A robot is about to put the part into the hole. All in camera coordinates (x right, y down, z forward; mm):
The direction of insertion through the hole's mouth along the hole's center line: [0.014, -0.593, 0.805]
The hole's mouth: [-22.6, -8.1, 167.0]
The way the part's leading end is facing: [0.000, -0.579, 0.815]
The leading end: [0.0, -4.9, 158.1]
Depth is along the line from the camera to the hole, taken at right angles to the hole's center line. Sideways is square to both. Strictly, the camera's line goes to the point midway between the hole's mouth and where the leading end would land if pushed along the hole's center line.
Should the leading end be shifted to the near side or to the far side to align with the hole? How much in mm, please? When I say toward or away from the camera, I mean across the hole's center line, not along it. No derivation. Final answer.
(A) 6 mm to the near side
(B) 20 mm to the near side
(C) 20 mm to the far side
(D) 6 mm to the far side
D

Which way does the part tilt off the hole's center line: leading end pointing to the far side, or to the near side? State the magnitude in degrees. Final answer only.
1° to the far side

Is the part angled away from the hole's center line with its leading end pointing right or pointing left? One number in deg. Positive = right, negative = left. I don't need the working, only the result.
-1

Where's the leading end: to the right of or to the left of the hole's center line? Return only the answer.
right
